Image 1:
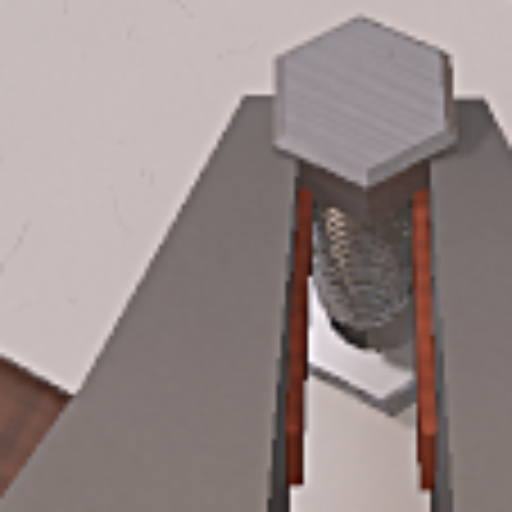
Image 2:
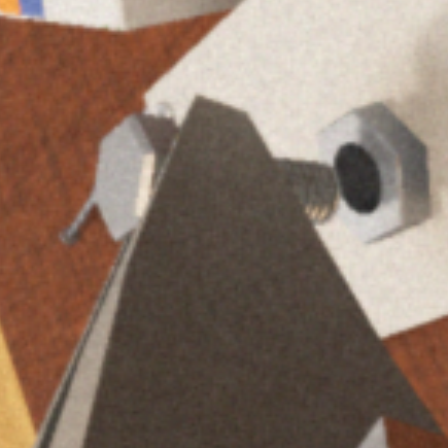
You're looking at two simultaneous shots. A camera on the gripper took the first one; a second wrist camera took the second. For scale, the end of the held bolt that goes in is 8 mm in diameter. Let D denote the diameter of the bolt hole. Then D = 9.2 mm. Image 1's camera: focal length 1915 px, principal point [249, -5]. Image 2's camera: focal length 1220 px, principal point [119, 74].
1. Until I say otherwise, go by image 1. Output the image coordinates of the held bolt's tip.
[362, 286]
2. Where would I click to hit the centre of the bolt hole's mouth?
[378, 297]
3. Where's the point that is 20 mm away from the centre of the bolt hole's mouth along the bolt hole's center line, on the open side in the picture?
[319, 223]
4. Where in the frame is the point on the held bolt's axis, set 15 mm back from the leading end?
[363, 189]
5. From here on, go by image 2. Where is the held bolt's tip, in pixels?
[322, 193]
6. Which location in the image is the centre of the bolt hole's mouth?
[356, 178]
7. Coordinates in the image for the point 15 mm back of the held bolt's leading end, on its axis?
[216, 184]
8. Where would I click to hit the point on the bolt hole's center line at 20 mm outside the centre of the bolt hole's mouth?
[222, 218]
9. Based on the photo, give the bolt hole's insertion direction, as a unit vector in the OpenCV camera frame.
[0.87, -0.19, 0.46]
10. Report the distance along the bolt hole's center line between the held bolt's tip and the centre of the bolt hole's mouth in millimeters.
5.8 mm
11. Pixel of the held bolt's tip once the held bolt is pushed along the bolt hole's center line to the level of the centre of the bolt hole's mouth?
[360, 182]
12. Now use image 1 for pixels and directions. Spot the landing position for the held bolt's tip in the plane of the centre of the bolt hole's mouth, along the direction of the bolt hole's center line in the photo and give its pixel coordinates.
[378, 305]
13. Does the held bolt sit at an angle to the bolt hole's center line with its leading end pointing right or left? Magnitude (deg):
Left, 13 degrees
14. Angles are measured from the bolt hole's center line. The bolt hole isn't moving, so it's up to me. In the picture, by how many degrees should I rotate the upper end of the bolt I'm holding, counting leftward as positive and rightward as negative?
13°
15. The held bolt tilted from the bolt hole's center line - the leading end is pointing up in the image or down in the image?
Down
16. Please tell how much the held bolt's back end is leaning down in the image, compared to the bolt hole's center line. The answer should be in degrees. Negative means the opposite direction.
-12
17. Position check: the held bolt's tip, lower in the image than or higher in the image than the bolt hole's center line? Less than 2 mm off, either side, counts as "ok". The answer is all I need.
ok
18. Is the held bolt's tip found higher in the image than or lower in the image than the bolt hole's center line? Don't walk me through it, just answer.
Lower
